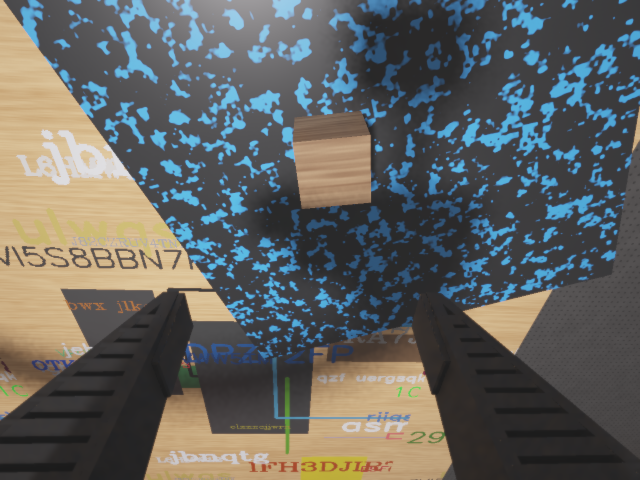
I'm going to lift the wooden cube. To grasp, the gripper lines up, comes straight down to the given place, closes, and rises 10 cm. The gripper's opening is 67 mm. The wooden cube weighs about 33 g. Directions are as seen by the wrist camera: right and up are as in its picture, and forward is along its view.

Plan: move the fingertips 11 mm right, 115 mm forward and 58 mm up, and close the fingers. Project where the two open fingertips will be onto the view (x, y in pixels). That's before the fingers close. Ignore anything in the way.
(275, 178) and (385, 180)

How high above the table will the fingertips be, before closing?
9 mm

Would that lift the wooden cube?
Yes.

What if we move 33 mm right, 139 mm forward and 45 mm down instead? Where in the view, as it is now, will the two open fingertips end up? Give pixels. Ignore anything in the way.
(312, 337) and (411, 336)

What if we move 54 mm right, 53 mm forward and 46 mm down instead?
(356, 391) and (506, 390)

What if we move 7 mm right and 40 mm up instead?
(214, 173) and (439, 177)

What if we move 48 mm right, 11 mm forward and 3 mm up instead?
(351, 292) and (552, 293)

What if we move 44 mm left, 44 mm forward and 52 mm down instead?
(120, 415) and (282, 413)

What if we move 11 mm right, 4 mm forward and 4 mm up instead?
(229, 294) and (445, 295)

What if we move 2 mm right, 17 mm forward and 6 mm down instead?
(214, 316) and (408, 317)

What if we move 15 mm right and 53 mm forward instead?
(267, 286) and (418, 287)
